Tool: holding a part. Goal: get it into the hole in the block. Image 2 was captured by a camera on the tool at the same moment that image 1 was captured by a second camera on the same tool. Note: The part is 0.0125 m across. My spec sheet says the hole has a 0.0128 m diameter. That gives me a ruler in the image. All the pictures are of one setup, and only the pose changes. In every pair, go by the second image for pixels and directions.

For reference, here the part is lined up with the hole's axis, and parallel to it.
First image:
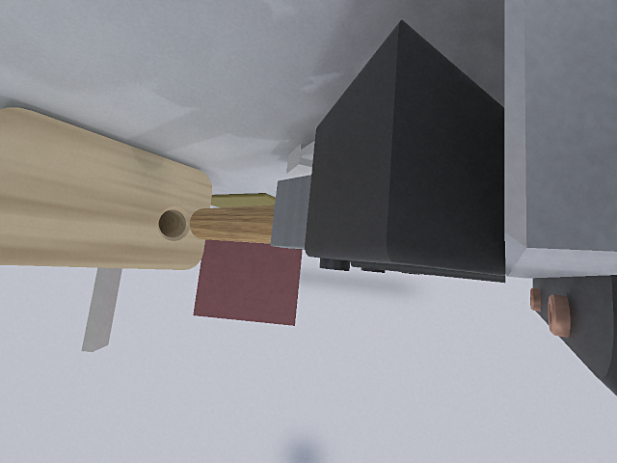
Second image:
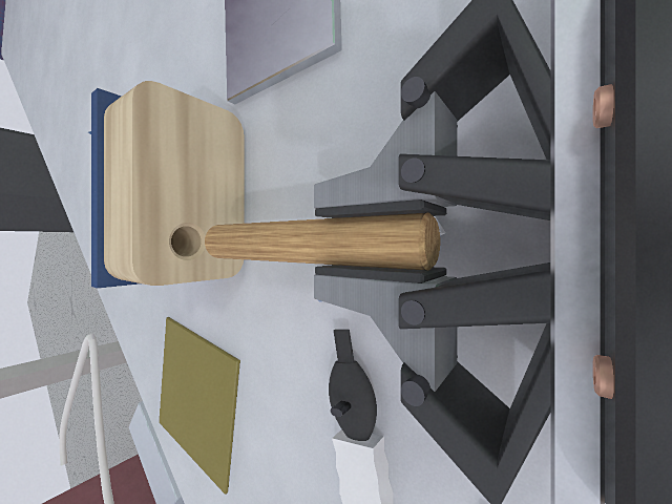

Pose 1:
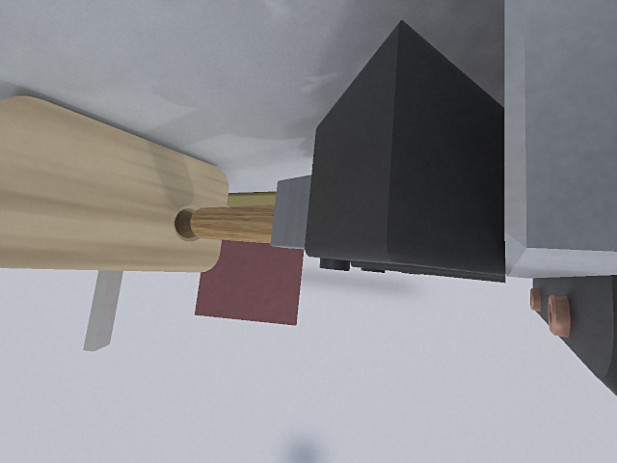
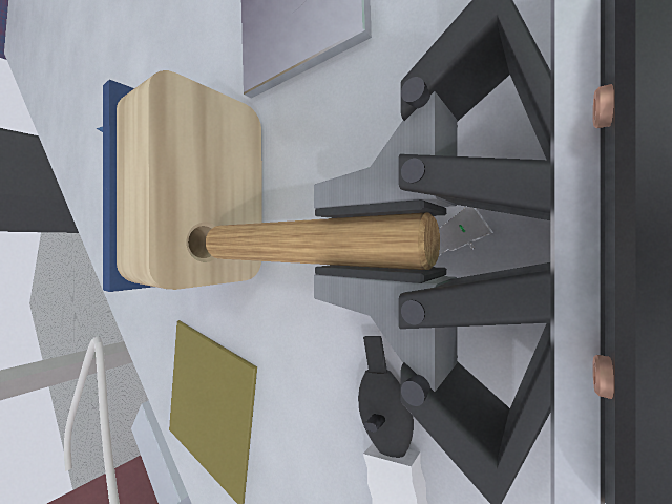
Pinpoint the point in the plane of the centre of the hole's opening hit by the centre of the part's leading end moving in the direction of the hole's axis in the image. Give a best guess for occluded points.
(206,242)
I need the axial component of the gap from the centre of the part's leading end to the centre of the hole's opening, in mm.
9 mm

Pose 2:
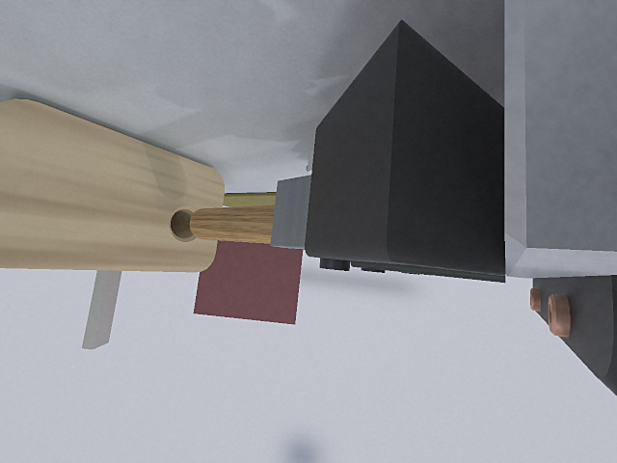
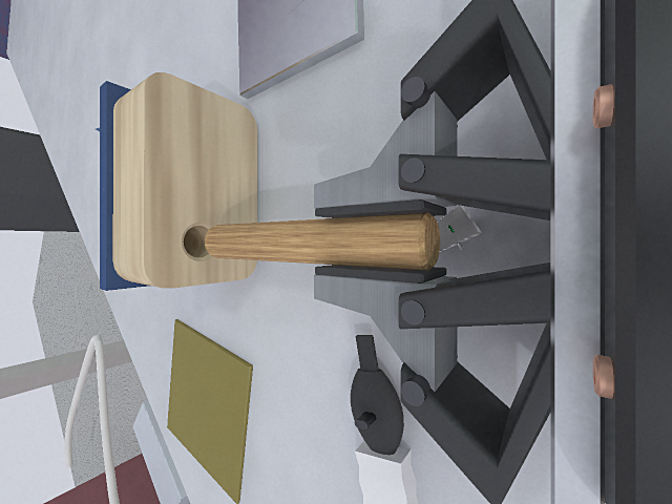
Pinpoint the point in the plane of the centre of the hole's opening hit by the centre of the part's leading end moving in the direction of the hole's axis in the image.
(201,241)
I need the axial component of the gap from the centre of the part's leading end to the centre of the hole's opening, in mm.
12 mm

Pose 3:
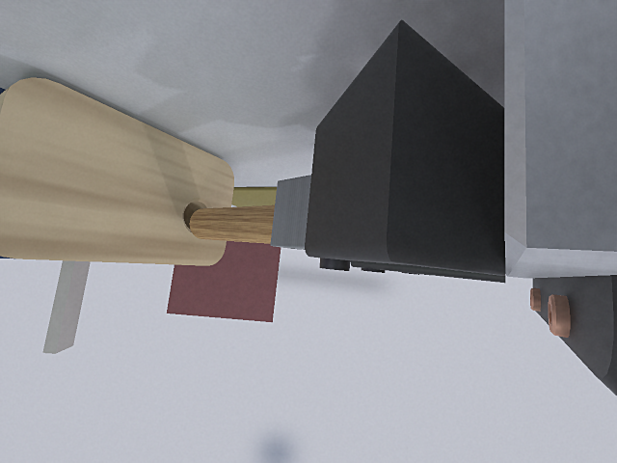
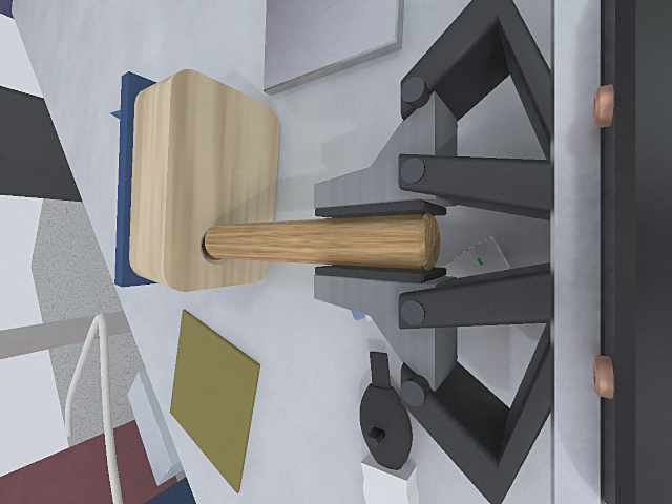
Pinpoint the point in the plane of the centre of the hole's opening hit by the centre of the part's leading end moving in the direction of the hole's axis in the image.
(211,240)
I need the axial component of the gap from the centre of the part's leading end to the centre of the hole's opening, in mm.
5 mm

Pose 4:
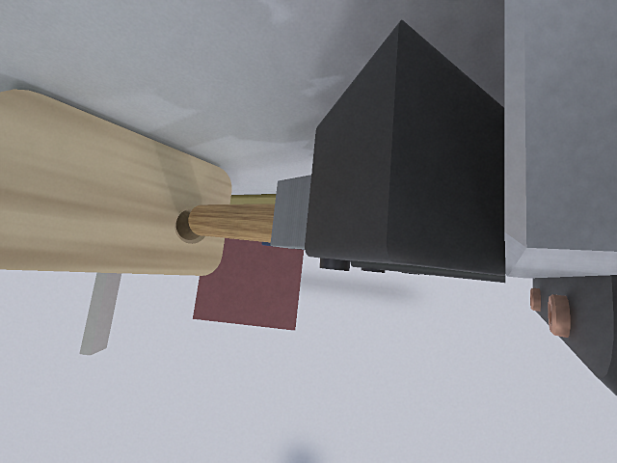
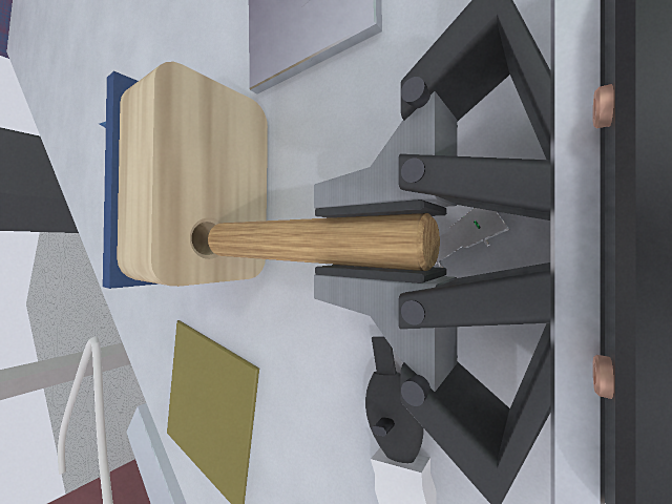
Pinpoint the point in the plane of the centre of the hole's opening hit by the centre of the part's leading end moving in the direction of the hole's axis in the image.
(214,239)
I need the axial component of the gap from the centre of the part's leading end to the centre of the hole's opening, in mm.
5 mm

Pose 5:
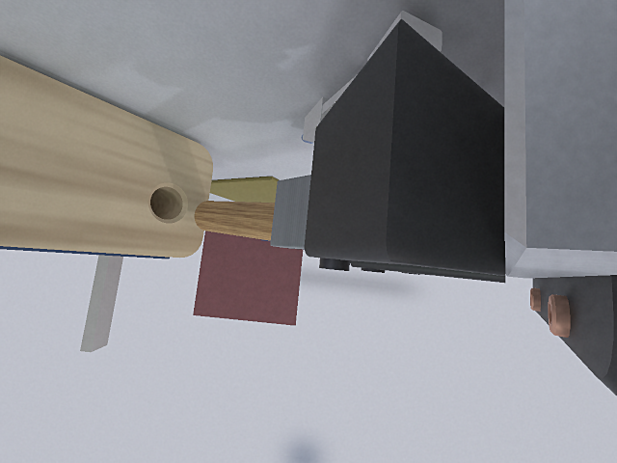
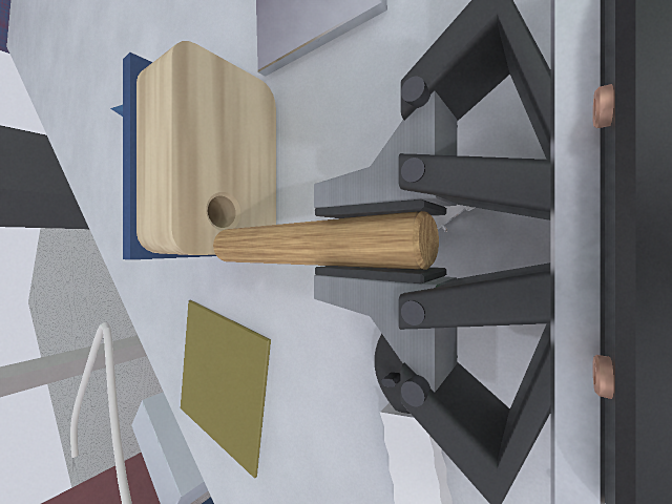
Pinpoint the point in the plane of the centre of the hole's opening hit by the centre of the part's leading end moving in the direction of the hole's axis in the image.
(218,245)
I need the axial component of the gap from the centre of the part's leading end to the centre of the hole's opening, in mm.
6 mm
